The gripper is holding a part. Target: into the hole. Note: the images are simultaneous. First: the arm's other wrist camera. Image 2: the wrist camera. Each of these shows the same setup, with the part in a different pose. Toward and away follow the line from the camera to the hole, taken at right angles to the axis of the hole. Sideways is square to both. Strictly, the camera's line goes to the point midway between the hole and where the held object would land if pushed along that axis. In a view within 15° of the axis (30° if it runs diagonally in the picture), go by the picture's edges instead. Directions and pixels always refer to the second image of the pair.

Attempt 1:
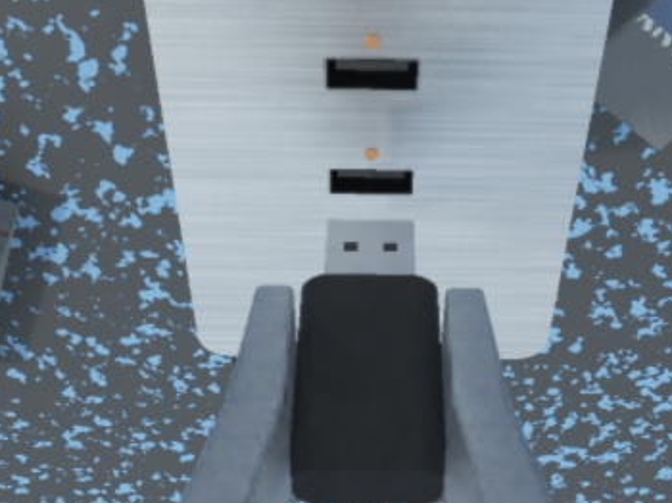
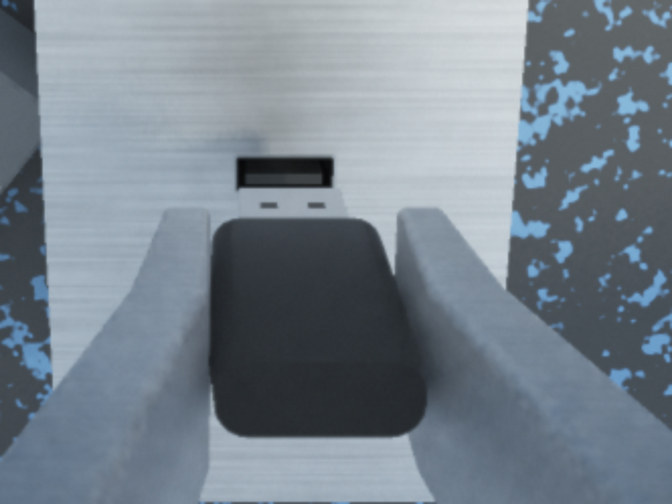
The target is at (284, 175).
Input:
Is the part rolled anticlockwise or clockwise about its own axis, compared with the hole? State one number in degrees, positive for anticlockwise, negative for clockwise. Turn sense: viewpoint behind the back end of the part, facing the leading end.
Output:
0

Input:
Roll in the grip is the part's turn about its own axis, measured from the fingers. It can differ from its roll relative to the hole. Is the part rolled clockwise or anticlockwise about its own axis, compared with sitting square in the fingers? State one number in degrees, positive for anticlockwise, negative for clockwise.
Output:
0
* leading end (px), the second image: (289, 205)

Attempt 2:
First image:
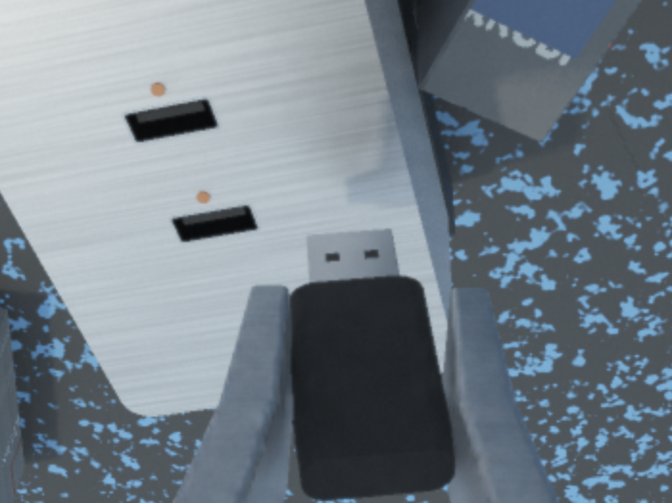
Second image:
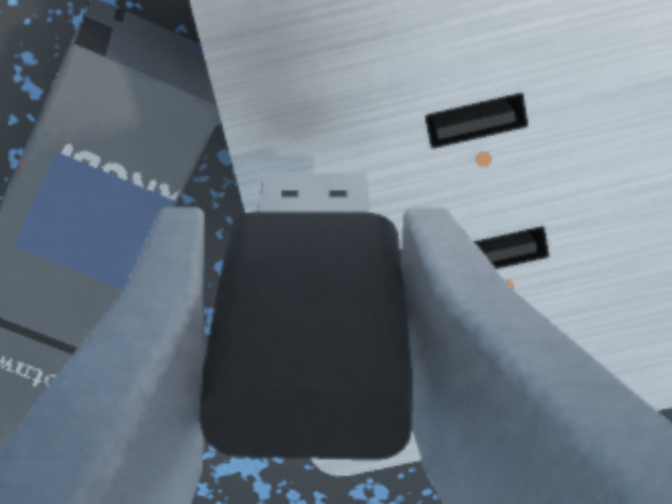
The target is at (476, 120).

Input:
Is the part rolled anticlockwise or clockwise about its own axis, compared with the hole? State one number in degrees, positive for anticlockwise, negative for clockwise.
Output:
-11

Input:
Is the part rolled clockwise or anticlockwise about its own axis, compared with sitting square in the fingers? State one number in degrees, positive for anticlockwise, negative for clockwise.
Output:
+2
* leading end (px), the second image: (315, 189)

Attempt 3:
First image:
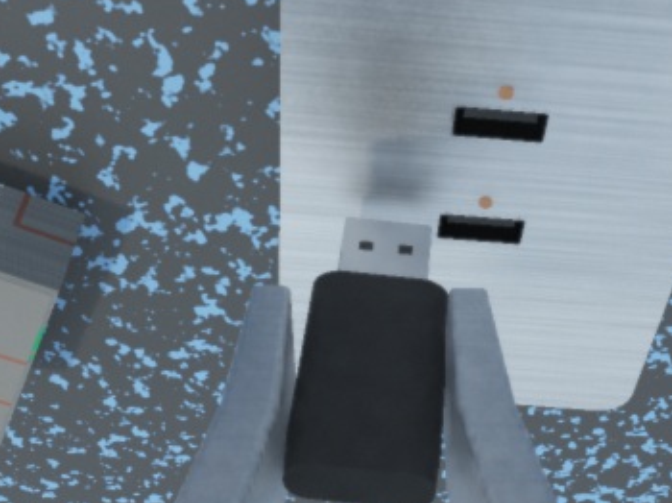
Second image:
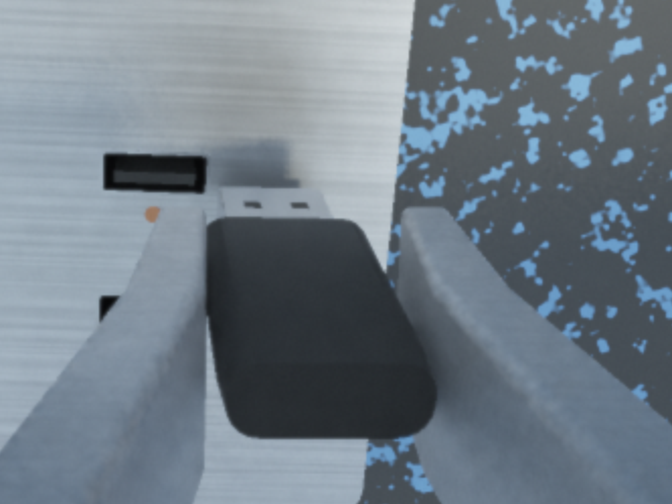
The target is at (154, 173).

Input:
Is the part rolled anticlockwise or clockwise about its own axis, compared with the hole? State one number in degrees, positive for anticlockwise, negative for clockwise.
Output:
0

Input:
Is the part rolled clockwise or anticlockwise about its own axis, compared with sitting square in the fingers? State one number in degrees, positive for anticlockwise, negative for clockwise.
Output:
-3
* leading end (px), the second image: (268, 205)

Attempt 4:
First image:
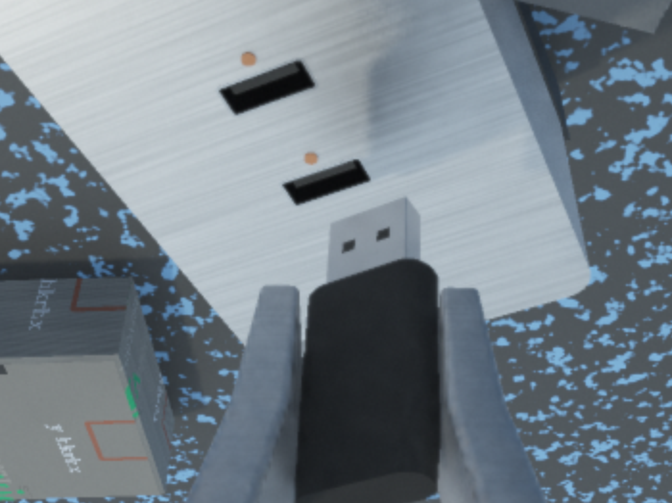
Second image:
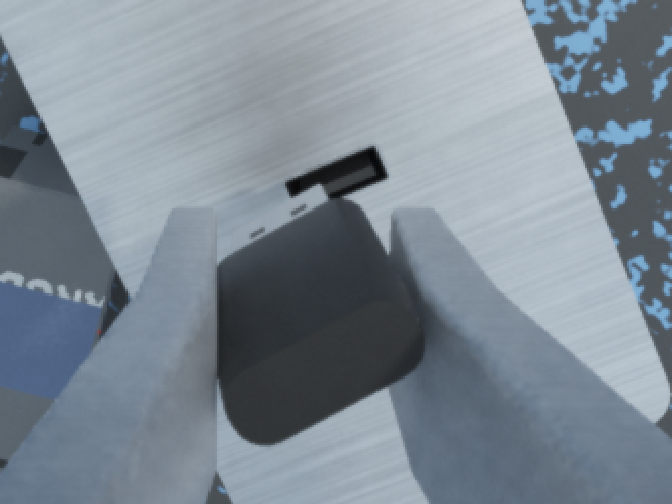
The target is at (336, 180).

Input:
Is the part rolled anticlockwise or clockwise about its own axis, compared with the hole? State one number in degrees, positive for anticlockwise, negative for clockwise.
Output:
+6

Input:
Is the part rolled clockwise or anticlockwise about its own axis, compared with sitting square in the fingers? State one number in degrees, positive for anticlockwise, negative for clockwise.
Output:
+30
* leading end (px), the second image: (283, 223)

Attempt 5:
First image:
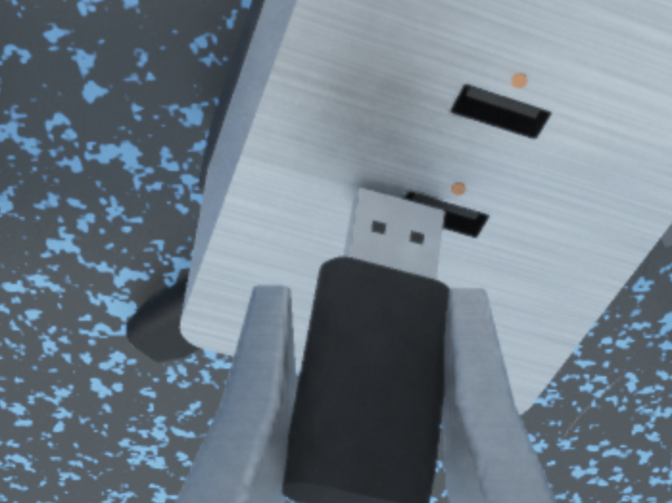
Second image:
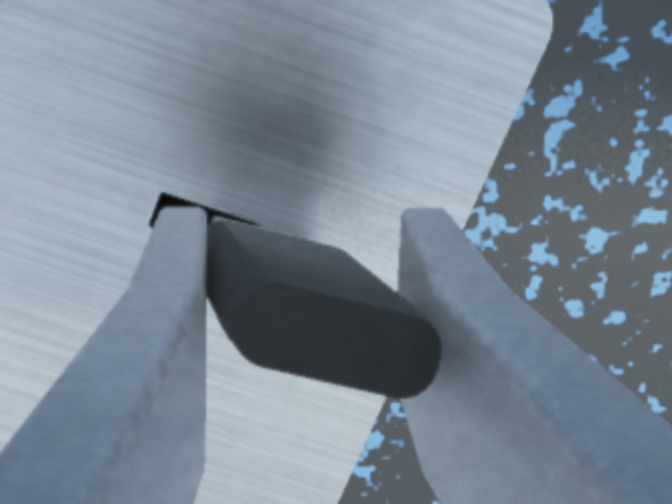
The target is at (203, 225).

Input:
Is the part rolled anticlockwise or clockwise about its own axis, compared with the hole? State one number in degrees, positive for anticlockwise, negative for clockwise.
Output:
+4

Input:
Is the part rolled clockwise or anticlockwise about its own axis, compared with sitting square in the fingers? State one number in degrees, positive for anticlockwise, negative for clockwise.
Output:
-15
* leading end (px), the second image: (257, 245)
